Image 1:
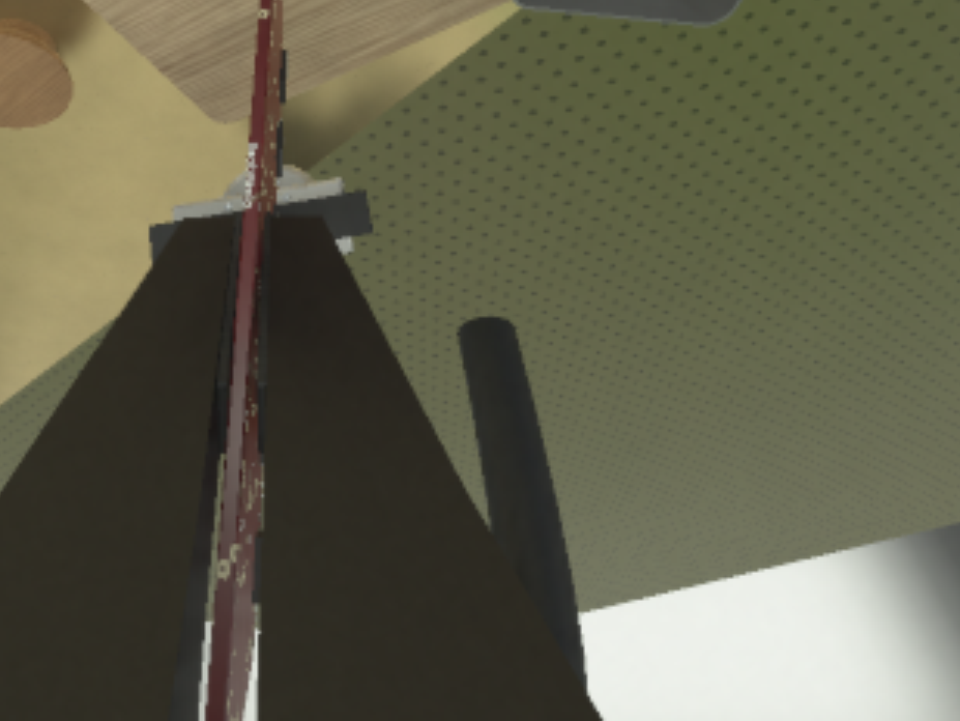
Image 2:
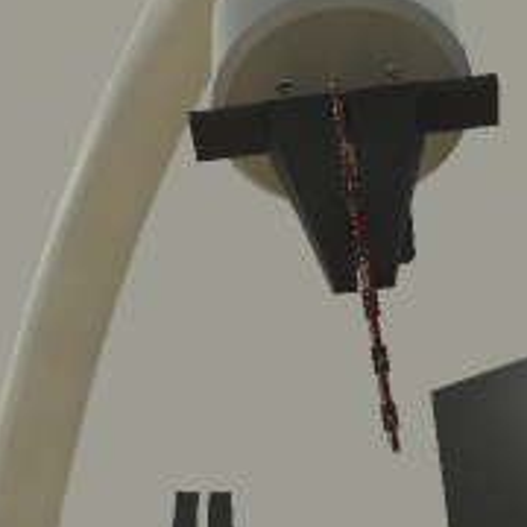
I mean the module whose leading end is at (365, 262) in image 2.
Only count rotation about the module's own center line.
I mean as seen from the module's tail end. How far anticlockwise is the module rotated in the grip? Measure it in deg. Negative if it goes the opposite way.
-3

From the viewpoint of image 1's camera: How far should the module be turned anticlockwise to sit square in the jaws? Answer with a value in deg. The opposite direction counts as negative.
3

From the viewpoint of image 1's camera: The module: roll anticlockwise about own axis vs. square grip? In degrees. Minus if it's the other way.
-3

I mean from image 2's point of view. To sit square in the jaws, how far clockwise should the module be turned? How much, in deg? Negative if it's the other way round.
3
